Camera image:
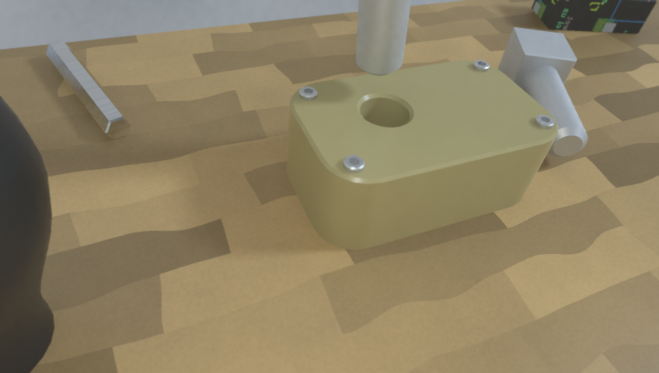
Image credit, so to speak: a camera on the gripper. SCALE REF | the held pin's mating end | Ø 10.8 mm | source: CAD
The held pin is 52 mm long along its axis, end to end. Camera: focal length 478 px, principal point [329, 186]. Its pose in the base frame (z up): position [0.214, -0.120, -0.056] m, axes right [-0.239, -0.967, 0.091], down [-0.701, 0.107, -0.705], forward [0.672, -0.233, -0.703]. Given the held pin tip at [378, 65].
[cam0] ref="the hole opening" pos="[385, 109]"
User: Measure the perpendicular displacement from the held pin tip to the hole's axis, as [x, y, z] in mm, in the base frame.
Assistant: [-7.9, -0.3, 0.0]

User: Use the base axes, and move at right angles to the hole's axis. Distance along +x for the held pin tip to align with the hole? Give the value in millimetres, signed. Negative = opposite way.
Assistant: -8

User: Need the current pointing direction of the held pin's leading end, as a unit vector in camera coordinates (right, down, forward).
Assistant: [0.00, 0.64, 0.77]

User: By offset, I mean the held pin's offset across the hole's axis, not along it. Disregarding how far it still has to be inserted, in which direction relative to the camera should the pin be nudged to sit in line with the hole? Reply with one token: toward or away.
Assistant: toward

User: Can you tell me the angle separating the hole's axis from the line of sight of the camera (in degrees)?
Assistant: 55

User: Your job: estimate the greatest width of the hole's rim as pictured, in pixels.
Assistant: 51

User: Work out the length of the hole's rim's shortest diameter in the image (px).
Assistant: 29

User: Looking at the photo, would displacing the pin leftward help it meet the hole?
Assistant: No

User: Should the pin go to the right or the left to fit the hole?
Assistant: It should go to the right.

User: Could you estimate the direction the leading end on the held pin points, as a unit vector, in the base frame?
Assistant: [0.07, -0.11, -0.99]

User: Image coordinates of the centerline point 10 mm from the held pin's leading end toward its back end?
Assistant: [382, 27]

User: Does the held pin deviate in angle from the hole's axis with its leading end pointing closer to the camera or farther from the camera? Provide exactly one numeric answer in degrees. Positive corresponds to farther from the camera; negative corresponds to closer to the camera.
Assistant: 6

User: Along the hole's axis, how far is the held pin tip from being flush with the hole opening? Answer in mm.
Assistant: 7 mm

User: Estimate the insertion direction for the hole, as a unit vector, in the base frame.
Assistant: [0.00, 0.00, -1.00]

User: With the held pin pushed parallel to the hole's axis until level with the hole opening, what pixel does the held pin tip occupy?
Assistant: [374, 90]

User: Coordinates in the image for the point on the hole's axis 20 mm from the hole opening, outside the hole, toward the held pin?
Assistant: [402, 29]

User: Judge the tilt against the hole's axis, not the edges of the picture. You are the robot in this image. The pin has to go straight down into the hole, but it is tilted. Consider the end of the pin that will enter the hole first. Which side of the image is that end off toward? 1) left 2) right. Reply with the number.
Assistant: 2

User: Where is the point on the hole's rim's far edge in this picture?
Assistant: [387, 95]

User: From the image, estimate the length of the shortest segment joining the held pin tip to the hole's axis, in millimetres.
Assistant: 8
